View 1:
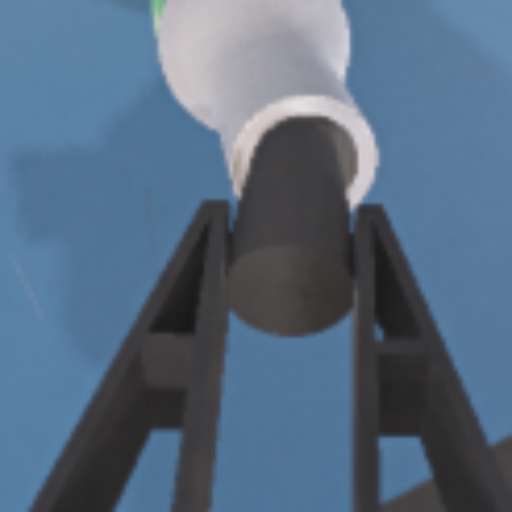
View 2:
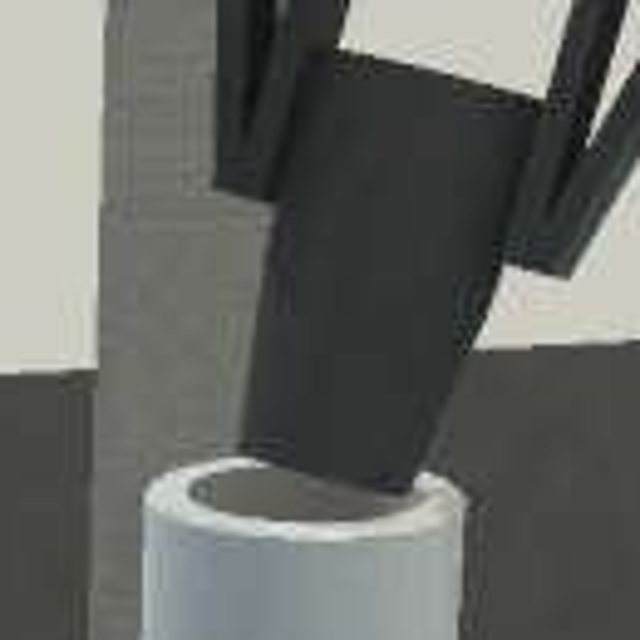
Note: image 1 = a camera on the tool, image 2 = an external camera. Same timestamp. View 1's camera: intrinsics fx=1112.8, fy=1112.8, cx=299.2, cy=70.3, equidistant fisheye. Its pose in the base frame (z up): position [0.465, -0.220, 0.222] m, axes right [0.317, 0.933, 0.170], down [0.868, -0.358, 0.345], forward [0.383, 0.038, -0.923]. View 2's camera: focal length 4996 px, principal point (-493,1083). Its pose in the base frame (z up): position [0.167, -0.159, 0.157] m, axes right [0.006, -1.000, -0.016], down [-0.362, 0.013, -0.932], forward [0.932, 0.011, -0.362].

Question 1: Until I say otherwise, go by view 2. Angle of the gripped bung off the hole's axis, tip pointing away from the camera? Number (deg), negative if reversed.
-12

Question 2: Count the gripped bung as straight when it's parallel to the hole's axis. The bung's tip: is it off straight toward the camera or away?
Toward, by 12°.

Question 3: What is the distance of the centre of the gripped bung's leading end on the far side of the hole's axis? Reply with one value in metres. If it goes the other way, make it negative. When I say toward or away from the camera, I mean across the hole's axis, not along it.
-0.0033
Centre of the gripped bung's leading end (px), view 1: (296,155)
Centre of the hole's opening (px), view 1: (304,165)
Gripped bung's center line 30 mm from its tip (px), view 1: (289,285)
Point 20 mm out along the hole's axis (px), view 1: (327,221)
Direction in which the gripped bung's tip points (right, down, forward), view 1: [0.03, -0.56, 0.83]
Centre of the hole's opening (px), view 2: (305,492)
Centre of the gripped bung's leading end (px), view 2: (321,475)
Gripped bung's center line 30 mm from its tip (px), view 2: (430,93)
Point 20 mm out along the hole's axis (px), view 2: (315,239)
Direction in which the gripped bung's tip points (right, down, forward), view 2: [-0.24, 0.95, 0.19]
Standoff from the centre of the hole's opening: 0.0023 m
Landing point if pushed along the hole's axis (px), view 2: (320,503)
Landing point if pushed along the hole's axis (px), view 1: (294,149)
